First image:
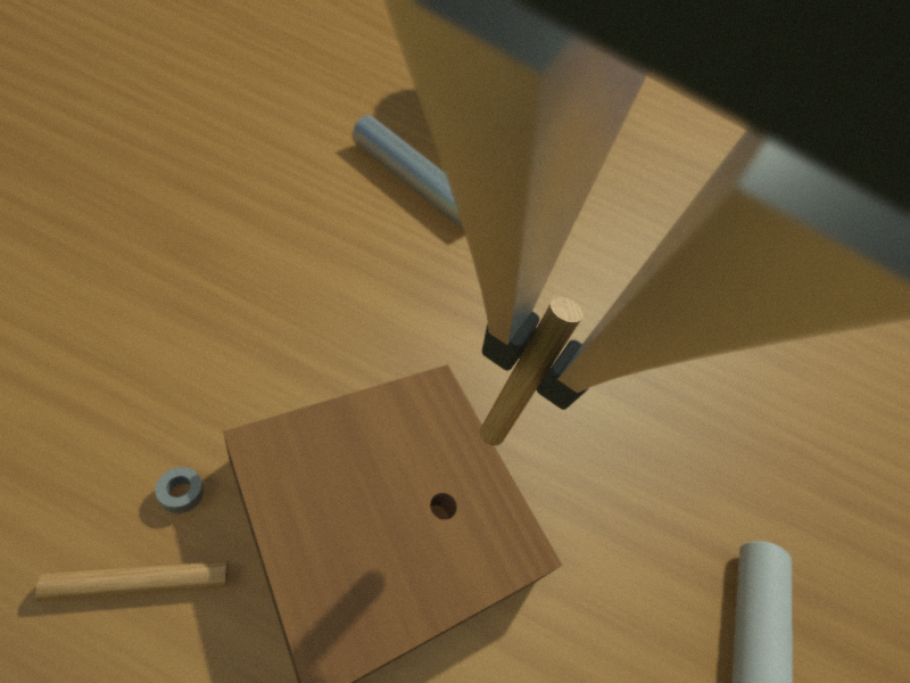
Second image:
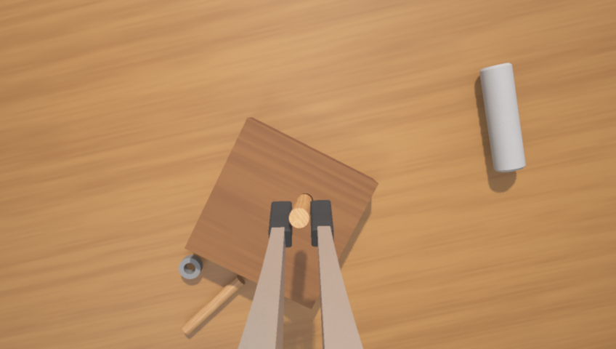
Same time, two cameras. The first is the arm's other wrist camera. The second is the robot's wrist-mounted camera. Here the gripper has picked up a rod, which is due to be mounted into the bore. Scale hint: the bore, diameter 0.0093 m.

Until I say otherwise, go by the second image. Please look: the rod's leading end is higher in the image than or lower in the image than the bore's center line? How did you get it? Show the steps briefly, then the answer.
Leading end at (304, 201), bore at (305, 201)
Gap along the axis ≈ 41.1 mm
Pushed straight in, it lands at (304, 187)
Its miss has a component of 13.2 px toward the top of the picture
Scale that way ≈ 1.69 px/mm
Offset = 13.2 / 1.69 = 7.8 mm
=> higher
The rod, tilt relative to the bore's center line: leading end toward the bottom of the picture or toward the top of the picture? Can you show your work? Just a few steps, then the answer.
Leading end at (304, 201)
50 mm back along its center line: (299, 217)
If it were straight, that would be at (303, 227)
The difference has a component of 10.0 px toward the top of the picture
At about 2.63 px/mm, that's 10.0 / 2.63 = 3.8 mm
Its rear end leans asin(3.8 / 50) = 4° that way, so its leading end points toward the bottom of the picture
=> down
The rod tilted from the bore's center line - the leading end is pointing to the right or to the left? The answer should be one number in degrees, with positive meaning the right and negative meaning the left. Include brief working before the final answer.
Leading end at (304, 201)
50 mm back along its center line: (299, 217)
If it were straight, that would be at (303, 227)
The difference has a component of 4.4 px to the left
At about 2.69 px/mm, that's 4.4 / 2.69 = 1.6 mm
Its rear end leans asin(1.6 / 50) = 2° that way, so its leading end points to the right
=> 2
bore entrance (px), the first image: (443, 506)
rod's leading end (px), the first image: (492, 434)
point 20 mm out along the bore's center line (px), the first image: (458, 483)
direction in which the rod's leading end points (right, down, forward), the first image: [-0.25, 0.63, 0.73]
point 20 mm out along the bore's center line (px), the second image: (305, 208)
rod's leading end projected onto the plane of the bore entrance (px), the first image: (455, 488)
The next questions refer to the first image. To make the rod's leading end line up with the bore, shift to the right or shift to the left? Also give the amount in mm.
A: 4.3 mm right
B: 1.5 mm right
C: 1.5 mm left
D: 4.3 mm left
D
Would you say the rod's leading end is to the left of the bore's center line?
no
